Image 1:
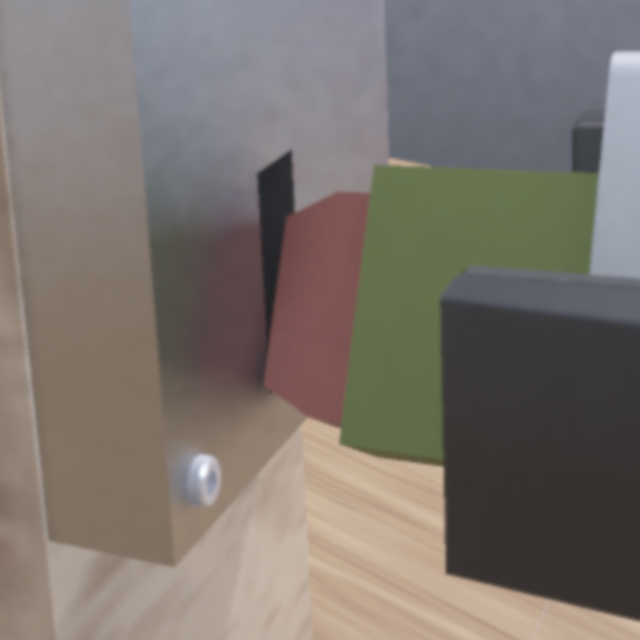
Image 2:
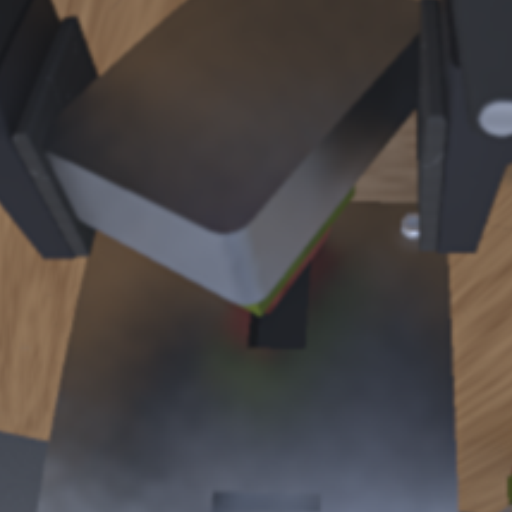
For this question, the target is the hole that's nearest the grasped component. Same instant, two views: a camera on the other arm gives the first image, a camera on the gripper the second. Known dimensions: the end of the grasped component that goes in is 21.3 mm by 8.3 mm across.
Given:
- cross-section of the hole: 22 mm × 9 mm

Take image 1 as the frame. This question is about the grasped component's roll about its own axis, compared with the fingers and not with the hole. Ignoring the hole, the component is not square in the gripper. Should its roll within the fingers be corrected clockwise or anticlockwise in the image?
Anticlockwise
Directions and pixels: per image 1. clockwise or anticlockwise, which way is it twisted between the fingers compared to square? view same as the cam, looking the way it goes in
clockwise
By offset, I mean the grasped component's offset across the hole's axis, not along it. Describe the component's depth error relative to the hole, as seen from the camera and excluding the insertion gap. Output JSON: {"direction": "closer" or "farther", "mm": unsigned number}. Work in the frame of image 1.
{"direction": "farther", "mm": 1.4}
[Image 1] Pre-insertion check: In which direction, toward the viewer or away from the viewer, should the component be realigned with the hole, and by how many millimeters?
Toward the viewer, 1.4 mm
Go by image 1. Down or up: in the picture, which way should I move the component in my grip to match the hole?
up
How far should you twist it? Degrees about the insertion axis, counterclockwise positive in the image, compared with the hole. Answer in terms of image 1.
+30
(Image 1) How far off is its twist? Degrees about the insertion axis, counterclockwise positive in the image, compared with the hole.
-30
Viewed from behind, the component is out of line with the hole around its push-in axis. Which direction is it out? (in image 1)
Clockwise
